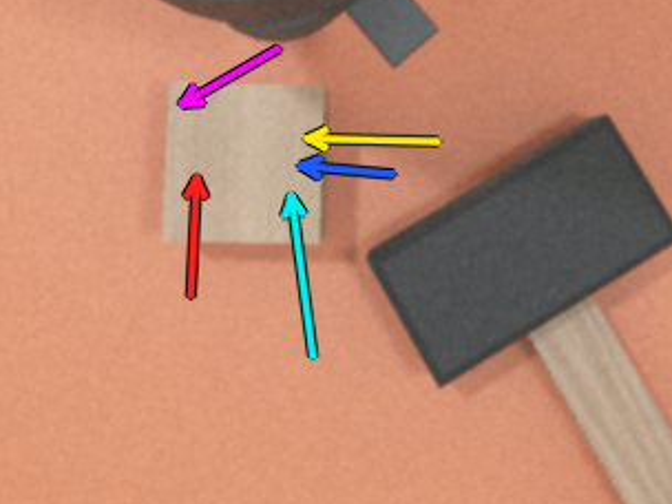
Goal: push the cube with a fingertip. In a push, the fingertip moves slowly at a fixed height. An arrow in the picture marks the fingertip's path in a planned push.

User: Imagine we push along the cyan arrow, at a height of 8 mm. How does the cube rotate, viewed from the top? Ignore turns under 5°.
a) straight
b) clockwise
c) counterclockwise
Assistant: c
